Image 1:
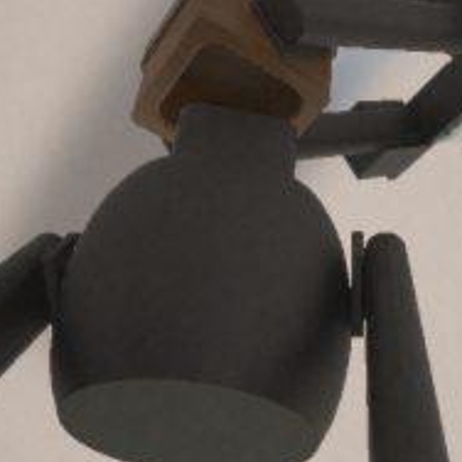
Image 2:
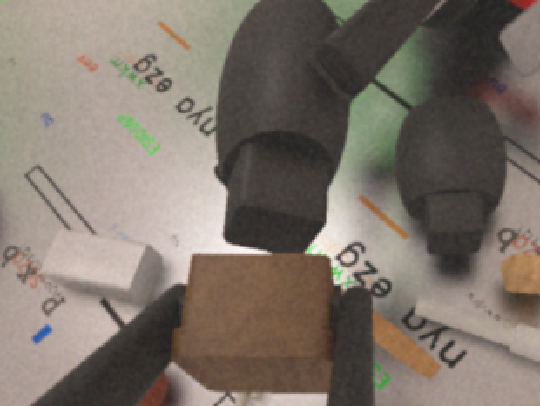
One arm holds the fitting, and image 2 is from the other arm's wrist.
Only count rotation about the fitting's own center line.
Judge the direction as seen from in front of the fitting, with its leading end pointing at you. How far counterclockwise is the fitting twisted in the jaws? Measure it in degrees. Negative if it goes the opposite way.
+14
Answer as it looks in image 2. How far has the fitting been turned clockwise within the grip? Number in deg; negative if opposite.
-14
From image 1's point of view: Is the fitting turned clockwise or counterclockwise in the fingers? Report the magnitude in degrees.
14° clockwise
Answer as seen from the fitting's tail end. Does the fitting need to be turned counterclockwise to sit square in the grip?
Yes
